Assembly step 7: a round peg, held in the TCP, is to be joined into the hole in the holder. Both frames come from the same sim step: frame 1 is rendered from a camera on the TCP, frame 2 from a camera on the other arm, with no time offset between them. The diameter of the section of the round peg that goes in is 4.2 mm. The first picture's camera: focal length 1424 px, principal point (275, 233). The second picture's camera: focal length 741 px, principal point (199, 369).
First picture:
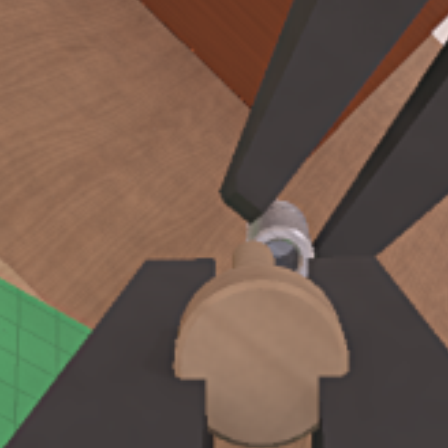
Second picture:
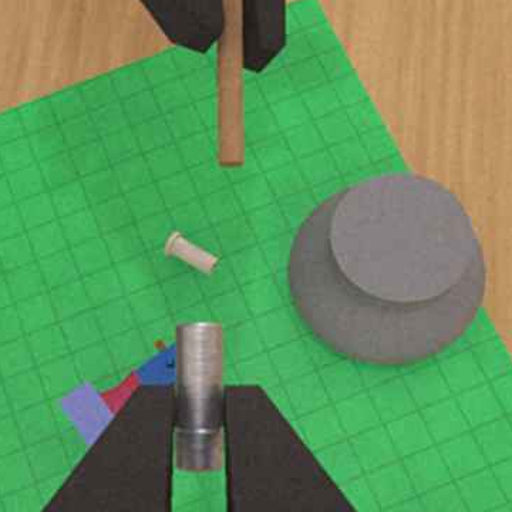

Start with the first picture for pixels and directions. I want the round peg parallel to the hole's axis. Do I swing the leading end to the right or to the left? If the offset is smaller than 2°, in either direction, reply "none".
none

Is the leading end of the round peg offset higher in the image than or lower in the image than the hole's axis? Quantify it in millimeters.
Higher, 4.5 mm

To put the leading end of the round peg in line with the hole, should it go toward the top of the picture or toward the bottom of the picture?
Down

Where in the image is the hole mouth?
(279, 260)

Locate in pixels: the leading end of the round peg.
(252, 261)

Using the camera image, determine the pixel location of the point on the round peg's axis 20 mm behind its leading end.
(256, 303)

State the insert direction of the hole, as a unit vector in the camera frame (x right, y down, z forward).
[-0.01, -0.16, 0.99]

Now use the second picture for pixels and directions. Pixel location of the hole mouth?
(199, 324)

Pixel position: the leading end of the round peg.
(231, 164)

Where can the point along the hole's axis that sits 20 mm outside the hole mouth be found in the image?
(199, 202)

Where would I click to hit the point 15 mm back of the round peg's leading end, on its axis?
(229, 71)

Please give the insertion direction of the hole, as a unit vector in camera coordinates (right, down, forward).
[0.00, 1.00, 0.00]

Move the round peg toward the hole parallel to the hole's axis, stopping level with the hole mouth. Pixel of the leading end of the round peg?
(231, 323)

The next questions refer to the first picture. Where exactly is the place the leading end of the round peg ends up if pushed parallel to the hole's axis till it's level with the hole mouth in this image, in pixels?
(253, 222)

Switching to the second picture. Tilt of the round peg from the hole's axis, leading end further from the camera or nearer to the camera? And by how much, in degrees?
Further, 1°
